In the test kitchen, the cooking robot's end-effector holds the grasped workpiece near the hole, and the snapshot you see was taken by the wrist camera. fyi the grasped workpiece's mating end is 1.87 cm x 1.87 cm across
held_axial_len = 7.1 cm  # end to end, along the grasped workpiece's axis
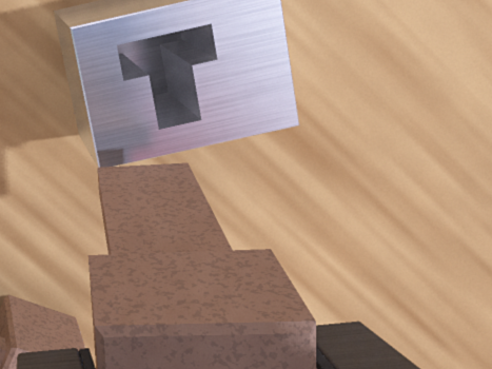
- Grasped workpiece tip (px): (144, 206)
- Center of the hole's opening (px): (172, 80)
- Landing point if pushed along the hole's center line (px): (130, 185)
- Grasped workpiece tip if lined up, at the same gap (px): (190, 94)
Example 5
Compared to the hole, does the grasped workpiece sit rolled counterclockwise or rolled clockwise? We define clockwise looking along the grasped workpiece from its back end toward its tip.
Clockwise
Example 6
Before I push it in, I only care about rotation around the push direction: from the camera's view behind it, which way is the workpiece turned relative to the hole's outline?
Clockwise
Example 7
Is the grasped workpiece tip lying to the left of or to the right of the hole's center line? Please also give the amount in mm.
Left, 8.3 mm
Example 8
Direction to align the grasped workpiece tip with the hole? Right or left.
Right
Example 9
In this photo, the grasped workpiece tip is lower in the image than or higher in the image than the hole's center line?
Lower
